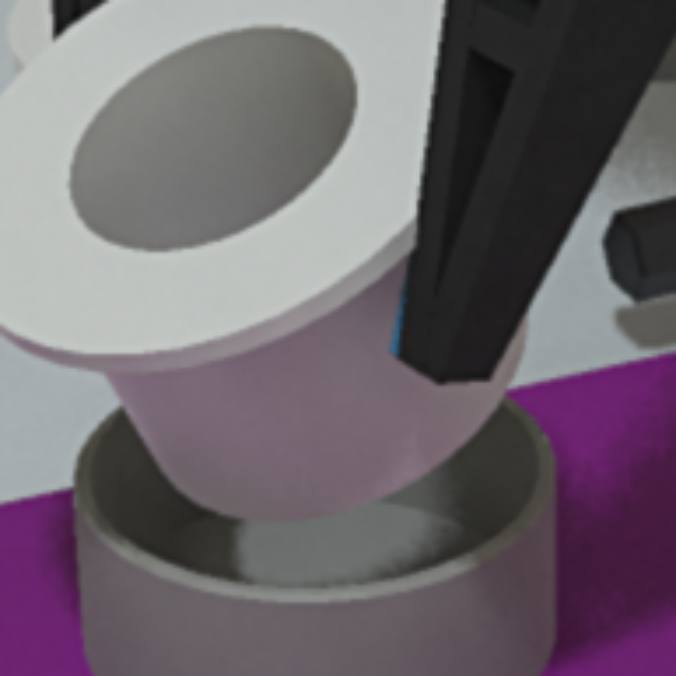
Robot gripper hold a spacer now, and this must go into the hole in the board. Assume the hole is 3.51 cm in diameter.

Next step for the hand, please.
Swing the spacer's rear end 19.8° right and 15.1° farther from the camera, pivoting on its lower end. Shift the spacer 1.9 mm left. Then push it straight in.
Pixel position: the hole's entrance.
[313, 465]
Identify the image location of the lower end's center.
[335, 364]
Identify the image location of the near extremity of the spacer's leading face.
[358, 507]
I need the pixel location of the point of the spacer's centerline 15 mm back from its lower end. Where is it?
[263, 232]
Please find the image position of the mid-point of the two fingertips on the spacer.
[261, 249]
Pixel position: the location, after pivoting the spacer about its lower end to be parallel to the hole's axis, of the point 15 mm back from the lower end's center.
[330, 191]
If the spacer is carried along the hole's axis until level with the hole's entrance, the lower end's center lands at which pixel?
[337, 457]
